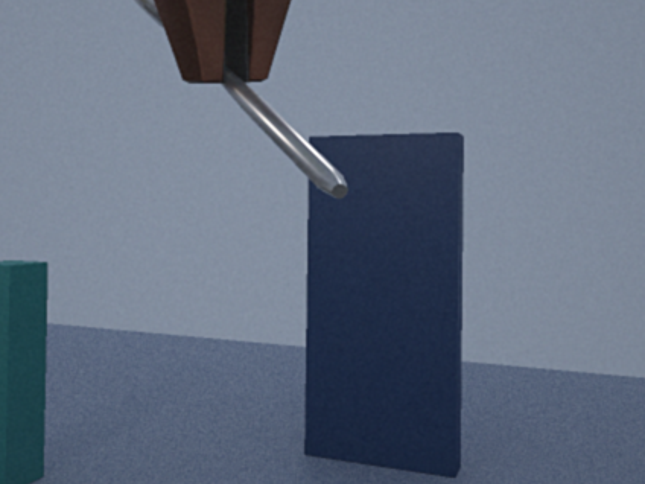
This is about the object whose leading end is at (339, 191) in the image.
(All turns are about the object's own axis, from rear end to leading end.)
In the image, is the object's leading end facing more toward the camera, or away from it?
Toward
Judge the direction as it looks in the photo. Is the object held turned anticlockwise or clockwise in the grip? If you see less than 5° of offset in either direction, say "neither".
Clockwise
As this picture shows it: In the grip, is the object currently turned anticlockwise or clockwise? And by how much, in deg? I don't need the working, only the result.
31° clockwise
